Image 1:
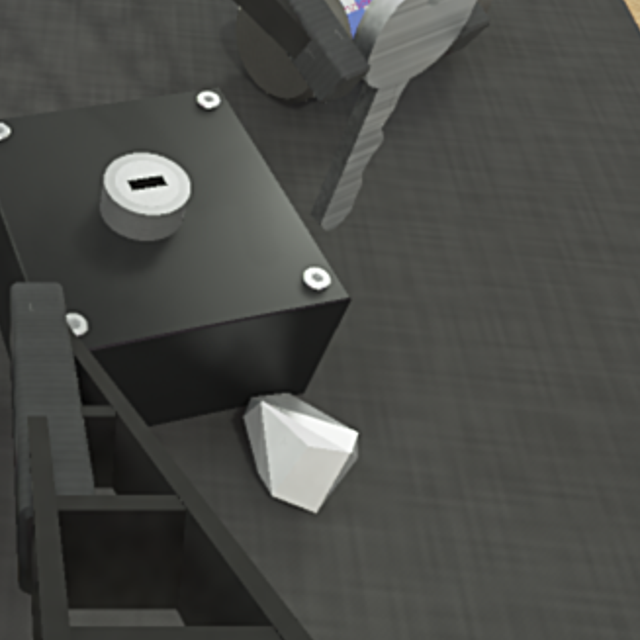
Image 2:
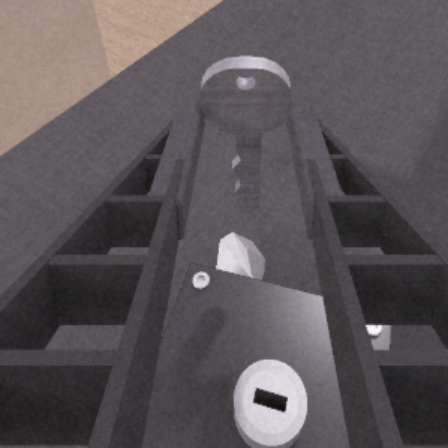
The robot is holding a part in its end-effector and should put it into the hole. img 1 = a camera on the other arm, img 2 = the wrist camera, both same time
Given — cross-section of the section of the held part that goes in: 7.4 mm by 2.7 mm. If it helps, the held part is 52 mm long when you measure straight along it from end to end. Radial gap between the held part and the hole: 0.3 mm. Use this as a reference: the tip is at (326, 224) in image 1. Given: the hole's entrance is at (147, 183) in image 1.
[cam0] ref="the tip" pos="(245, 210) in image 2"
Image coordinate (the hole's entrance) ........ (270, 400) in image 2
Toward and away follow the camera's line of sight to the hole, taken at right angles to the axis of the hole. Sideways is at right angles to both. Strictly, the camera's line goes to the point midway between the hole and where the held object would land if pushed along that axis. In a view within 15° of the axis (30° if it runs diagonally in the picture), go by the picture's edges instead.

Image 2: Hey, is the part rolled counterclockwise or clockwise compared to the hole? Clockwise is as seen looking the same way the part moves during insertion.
Counterclockwise
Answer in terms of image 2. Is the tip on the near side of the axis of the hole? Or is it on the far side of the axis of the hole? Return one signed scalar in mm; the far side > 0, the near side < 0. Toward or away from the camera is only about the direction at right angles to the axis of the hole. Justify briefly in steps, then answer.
Image 2: tip at (245, 210), hole at (270, 400)
Image 1: tip at (326, 224), hole at (147, 183)
Let g be the gap along the axis, d the offset away from image 2's camera, and s the offset to the right in image 2
s ≈ -8.2 mm
In image 2 it looks 41.6 mm out along the axis: 0.25 g + 0.96 d + 0.12 s = 41.6
In image 1 it looks -0.6 mm out along the axis: 0.72 g - 0.52 d - 0.45 s = -0.6
Solving: g = 21.9 mm, d = 38.6 mm
Answer: 38.6
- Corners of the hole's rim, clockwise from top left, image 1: (126, 180), (162, 174), (168, 185), (131, 191)
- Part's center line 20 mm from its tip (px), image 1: (363, 137)
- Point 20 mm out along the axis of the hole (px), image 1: (163, 109)
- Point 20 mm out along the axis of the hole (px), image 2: (273, 371)
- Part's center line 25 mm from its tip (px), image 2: (245, 149)
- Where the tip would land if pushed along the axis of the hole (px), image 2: (245, 251)
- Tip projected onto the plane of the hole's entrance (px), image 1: (292, 302)
